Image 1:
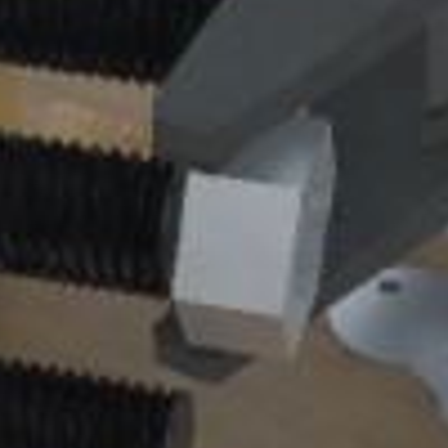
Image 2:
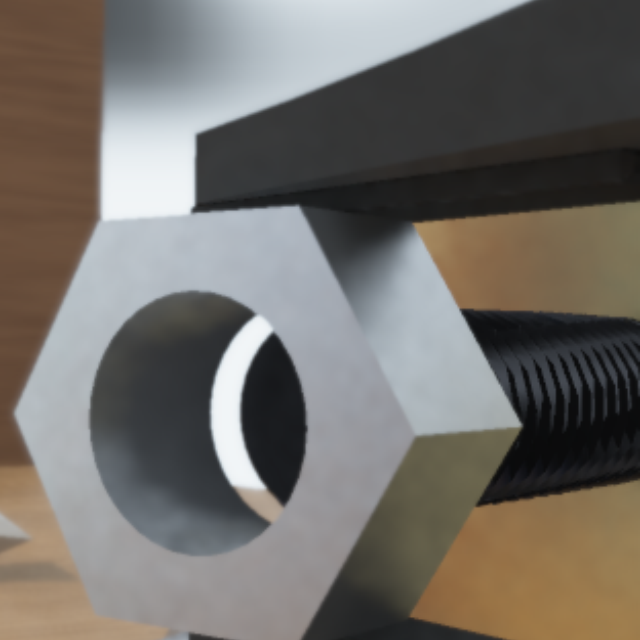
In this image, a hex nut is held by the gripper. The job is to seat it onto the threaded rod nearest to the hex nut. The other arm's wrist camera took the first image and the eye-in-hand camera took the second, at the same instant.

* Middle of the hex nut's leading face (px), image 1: [202, 224]
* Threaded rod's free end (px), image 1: [183, 222]
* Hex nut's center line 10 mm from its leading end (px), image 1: [281, 237]
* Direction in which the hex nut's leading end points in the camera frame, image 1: [-0.96, -0.20, 0.19]
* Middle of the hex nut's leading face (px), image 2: [310, 416]
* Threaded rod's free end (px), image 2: [328, 415]
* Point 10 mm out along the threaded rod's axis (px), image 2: [246, 419]
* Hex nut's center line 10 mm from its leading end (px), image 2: [225, 421]
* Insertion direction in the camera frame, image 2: [0.70, 0.00, 0.71]
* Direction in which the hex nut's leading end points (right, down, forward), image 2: [0.70, 0.00, 0.71]
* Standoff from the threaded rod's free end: 2 mm
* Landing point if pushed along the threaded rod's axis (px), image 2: [329, 415]
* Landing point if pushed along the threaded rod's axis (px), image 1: [183, 221]
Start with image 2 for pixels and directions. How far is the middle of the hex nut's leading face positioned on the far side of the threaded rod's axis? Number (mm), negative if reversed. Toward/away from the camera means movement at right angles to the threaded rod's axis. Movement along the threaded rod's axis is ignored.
0
